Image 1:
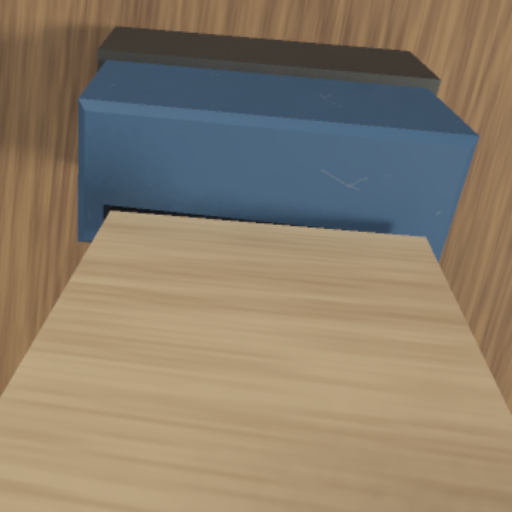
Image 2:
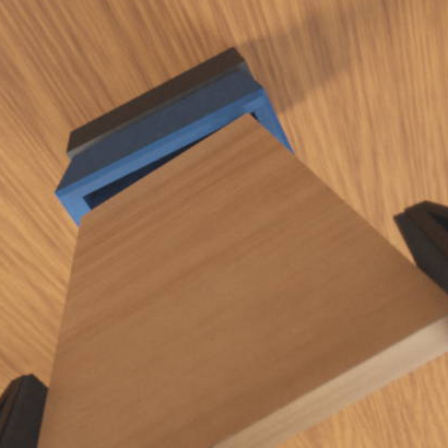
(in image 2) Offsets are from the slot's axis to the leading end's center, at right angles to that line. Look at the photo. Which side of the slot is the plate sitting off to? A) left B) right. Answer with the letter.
A
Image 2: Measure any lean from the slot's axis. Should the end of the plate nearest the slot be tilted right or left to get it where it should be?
right
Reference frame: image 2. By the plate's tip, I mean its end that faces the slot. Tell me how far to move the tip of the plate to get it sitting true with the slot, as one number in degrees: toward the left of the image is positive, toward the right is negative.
-5.3°
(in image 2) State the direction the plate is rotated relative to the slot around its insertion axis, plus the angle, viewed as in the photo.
counterclockwise, 4.1°
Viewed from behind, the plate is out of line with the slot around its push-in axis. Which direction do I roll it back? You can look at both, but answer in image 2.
Clockwise
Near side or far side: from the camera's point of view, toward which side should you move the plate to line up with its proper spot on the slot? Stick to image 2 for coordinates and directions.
Near side
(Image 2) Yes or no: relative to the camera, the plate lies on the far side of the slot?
Yes
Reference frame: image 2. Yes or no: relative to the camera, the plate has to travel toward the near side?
Yes
